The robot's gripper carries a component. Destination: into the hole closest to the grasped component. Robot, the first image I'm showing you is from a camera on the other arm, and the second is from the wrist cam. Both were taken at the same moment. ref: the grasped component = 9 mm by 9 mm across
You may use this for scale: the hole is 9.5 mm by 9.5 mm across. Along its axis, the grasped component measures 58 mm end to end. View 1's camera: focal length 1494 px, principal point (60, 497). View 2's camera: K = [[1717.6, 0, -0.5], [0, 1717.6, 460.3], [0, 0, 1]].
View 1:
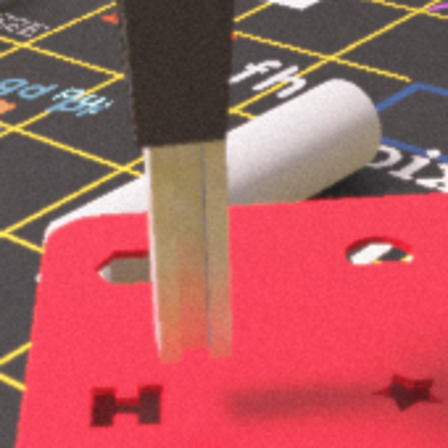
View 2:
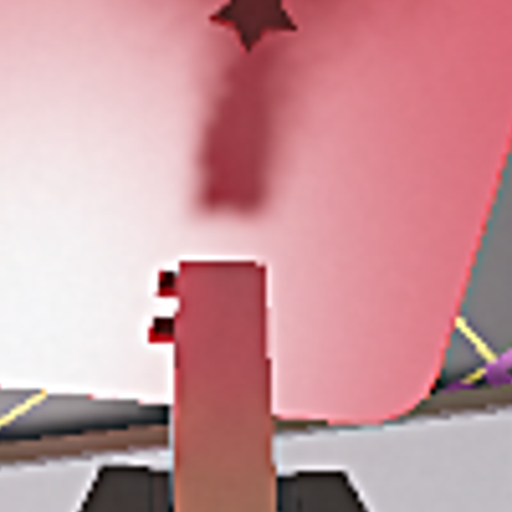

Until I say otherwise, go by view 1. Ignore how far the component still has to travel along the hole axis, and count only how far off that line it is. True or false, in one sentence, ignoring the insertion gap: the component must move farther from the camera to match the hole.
True, it must move farther from the camera.

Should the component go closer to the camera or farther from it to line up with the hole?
Farther

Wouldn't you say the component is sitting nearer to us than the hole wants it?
Yes

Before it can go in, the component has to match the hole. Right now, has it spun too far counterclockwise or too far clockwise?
counterclockwise

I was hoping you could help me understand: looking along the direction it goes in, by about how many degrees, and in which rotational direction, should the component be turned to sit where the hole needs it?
6° clockwise

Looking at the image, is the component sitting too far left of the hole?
No
